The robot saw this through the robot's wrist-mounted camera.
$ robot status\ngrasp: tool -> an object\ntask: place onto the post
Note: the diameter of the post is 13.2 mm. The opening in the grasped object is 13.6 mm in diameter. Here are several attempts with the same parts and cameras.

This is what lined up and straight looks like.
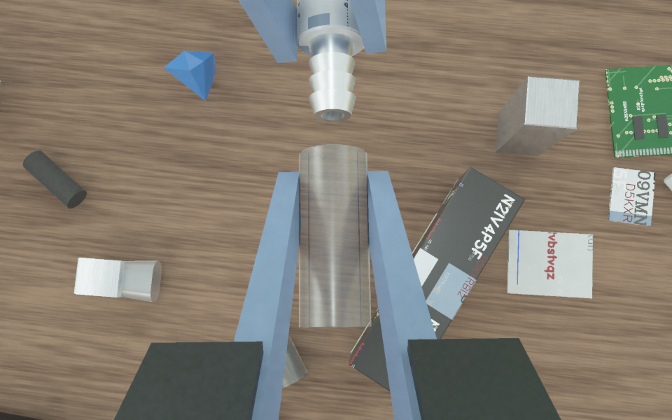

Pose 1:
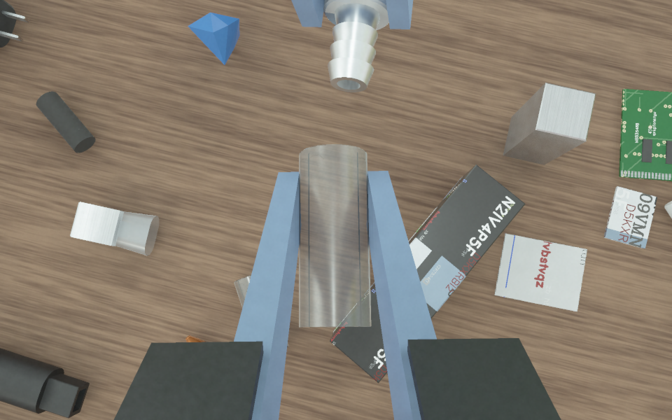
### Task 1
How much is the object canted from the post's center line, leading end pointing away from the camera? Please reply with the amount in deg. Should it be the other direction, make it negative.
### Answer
1.0

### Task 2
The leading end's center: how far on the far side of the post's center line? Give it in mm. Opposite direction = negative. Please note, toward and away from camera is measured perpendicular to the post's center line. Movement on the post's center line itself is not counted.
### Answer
-0.8
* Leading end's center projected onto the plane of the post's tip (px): (342, 82)
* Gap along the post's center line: 20.9 mm

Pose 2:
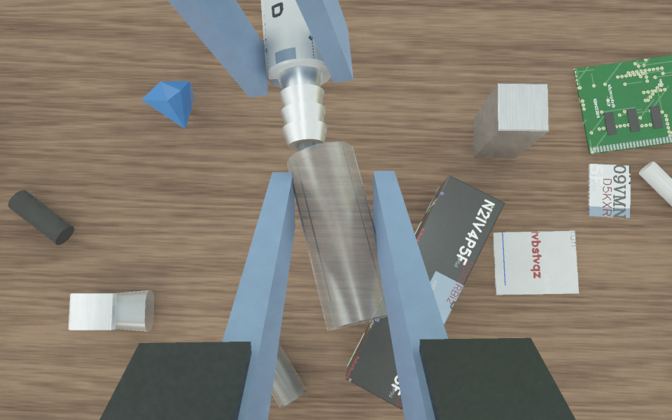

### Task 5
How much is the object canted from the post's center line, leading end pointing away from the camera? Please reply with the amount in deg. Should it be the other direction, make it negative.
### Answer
1.5

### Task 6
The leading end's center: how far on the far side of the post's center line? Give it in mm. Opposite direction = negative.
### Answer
-6.3
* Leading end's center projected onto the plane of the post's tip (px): (318, 136)
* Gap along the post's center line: 5.4 mm

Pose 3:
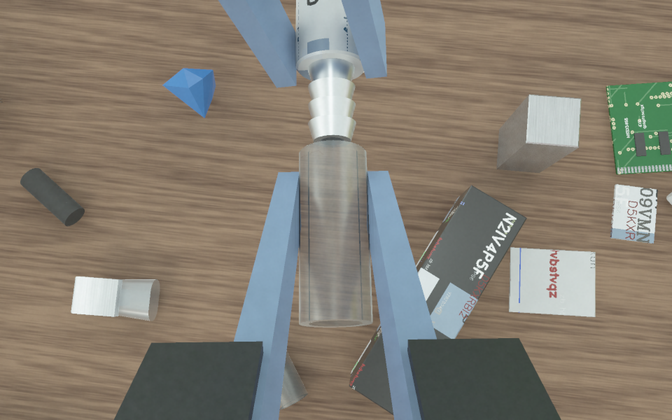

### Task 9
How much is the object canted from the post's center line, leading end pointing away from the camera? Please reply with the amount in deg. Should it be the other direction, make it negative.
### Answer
4.5

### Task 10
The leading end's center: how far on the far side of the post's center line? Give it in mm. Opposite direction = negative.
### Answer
2.1
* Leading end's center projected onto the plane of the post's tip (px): (332, 143)
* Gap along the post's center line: 2.8 mm

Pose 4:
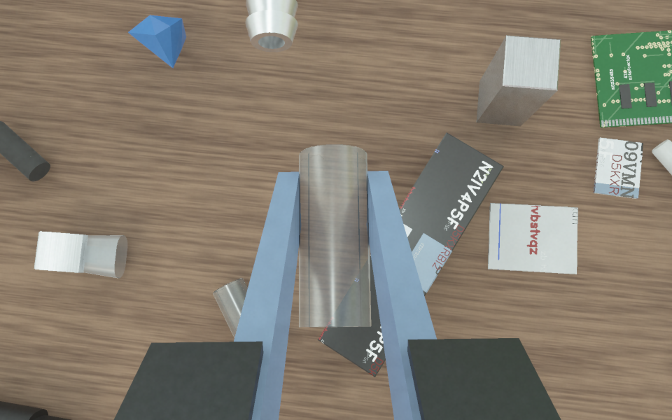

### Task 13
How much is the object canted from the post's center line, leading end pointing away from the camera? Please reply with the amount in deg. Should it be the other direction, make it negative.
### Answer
0.0

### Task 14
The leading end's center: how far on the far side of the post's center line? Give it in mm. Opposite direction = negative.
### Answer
17.2
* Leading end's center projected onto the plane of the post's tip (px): (332, 73)
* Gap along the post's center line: 23.8 mm

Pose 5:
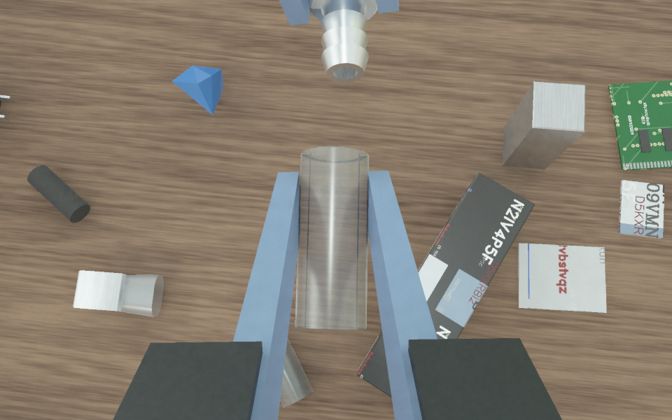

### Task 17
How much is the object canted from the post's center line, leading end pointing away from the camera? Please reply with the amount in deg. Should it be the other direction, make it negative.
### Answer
-8.5

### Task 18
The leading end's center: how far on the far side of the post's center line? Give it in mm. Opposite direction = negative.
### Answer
5.2
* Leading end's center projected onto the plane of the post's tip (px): (334, 83)
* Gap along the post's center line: 22.0 mm
